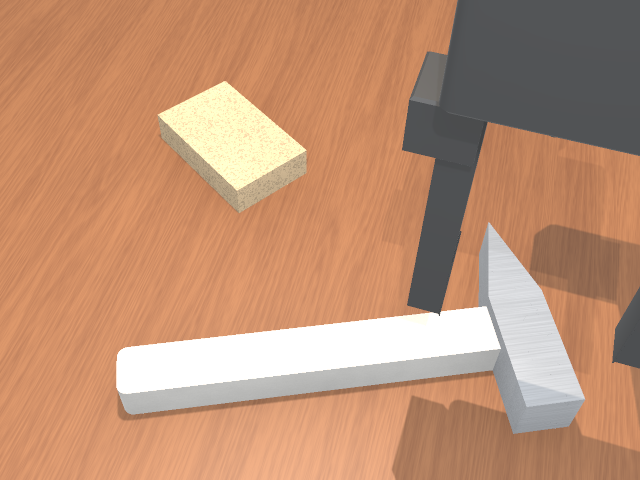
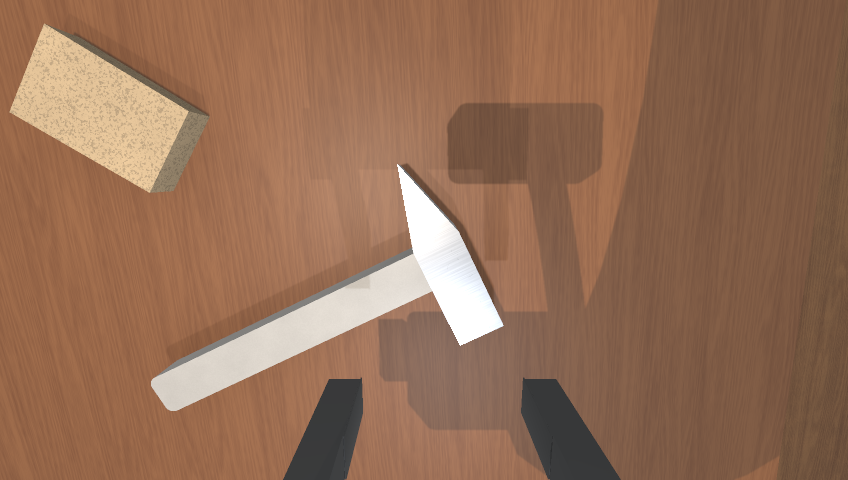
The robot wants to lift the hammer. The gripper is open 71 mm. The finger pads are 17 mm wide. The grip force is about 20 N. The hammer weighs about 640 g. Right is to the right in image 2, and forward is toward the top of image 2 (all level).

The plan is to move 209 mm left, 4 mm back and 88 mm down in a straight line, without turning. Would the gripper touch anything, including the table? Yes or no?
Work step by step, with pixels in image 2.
Path of the gripper's tip: (442, 395) to (131, 323)
Height above the table: 87 mm to -1 mm
After 169 mm, a finger hits the hammer at (246, 349).
Answer: Yes
